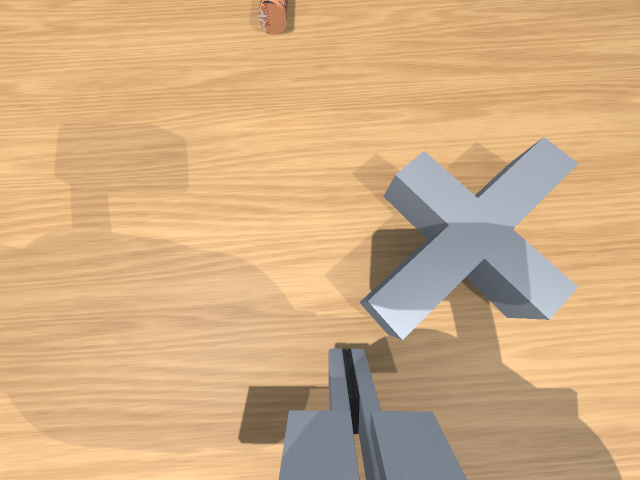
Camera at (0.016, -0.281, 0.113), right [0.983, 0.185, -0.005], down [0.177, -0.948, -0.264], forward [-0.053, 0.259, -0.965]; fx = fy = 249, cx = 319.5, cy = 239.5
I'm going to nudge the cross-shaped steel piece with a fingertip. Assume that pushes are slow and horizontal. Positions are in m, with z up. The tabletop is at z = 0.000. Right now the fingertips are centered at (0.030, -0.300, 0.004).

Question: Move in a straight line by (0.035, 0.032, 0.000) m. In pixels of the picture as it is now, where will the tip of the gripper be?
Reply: (438, 298)

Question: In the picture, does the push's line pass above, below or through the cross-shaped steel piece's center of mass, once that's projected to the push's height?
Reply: Below it

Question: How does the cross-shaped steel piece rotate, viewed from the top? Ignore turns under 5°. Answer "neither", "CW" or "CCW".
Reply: CCW

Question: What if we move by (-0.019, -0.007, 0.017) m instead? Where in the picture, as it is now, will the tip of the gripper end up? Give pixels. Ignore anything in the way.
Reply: (291, 387)
